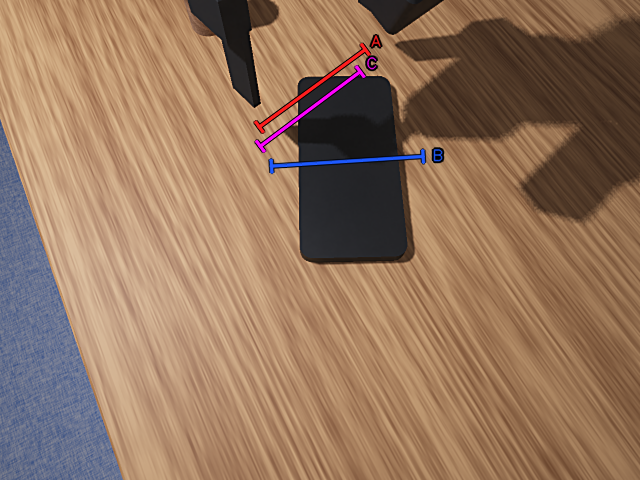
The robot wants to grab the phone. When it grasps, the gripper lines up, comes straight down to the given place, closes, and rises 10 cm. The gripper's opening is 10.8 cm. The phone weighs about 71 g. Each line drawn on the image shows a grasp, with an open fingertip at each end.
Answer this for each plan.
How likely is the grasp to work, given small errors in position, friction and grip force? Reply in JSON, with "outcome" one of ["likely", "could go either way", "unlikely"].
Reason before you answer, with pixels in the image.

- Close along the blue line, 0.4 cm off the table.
Open fingertips: (271, 166) and (423, 156)
Way in: clear.
The fingers overlap it by 0.4 cm from their tips.
Width at the pads: 7.0 cm
Once gripped, the pads press on it head-on.
Weight: about 71 g
Center of mass: (348, 162), 0.1 cm horizontally from the middle of where it's gripped
The pads can hold that.
Answer: {"outcome": "likely"}
